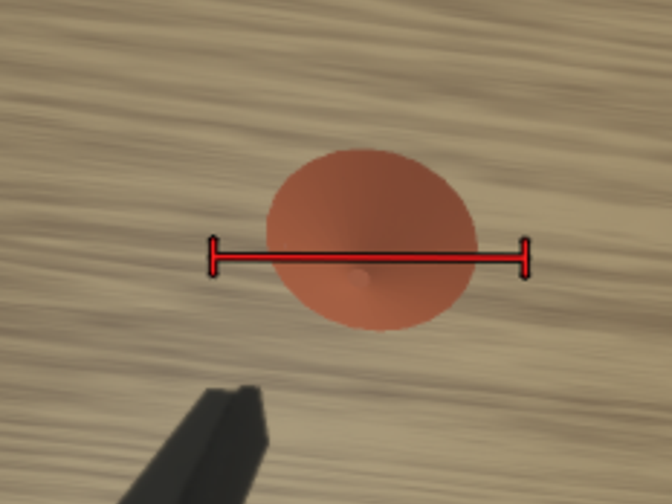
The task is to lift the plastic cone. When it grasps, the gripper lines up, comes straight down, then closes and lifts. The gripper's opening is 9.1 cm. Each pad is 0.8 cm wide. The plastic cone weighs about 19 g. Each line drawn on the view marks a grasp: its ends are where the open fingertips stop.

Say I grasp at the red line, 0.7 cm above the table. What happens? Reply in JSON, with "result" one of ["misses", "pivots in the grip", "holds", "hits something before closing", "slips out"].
{"result": "slips out"}
